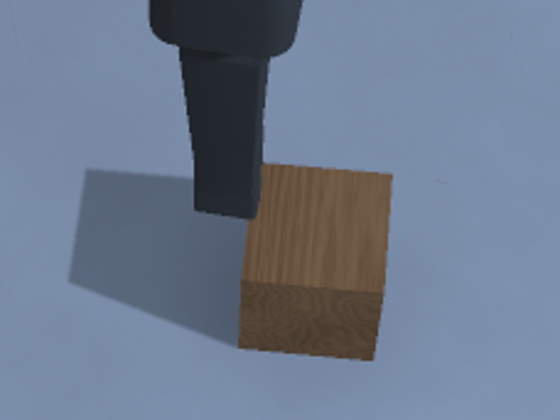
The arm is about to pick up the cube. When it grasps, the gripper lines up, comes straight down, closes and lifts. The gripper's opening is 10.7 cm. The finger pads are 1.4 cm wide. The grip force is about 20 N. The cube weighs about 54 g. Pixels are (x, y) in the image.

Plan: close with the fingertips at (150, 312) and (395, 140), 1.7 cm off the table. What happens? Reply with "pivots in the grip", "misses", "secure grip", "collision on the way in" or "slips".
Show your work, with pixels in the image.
Way in: clear.
The fingers overlap it by 2.7 cm from their tips.
They meet a corner or a slope.
That's too steep for friction to hold.
Answer: slips
